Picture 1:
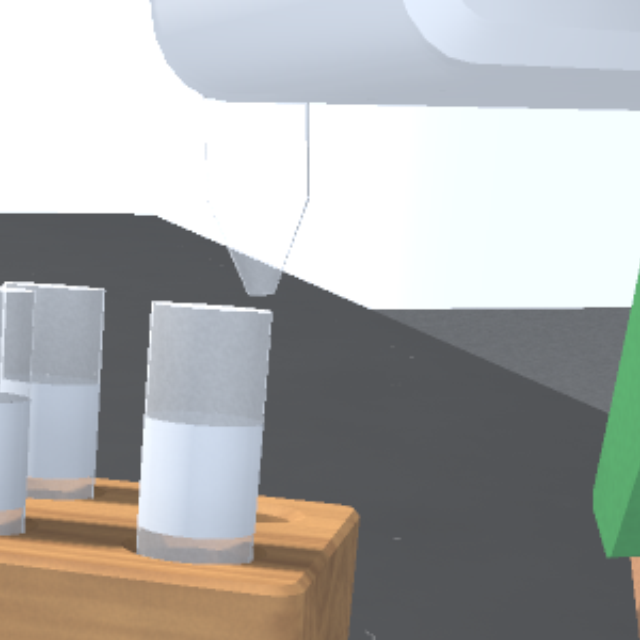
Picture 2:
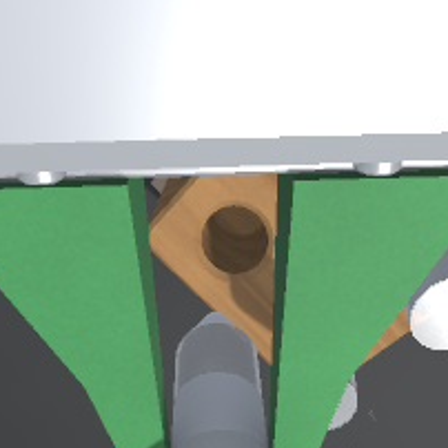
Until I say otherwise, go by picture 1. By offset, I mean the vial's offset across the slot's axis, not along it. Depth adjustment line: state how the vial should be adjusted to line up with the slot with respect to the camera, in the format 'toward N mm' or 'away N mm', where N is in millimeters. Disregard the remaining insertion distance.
toward 4 mm

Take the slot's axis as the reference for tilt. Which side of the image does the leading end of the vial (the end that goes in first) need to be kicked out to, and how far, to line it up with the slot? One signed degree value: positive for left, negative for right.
6°

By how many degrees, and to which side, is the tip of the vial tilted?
6° to the right

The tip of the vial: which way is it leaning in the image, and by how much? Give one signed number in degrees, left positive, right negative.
-6°
